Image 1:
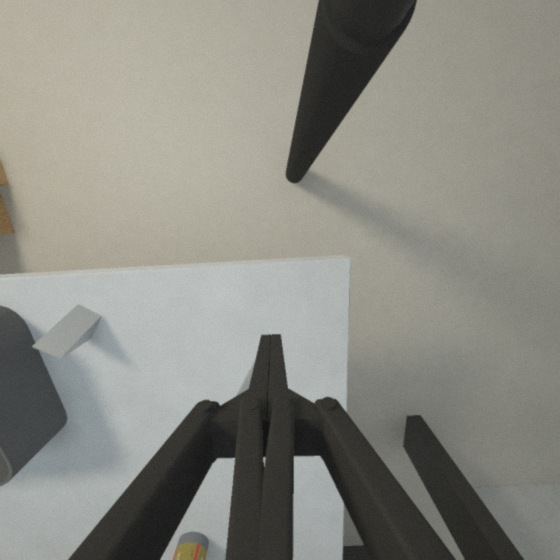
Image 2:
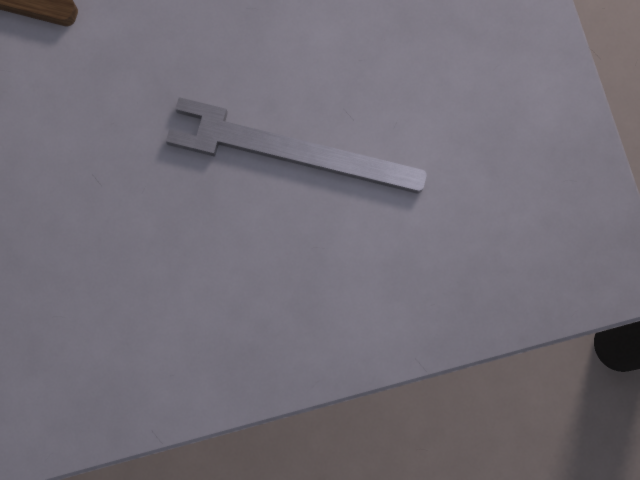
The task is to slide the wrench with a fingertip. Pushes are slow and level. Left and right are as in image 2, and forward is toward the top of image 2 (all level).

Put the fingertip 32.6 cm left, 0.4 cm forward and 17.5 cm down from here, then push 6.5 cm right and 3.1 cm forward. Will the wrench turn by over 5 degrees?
Yes.
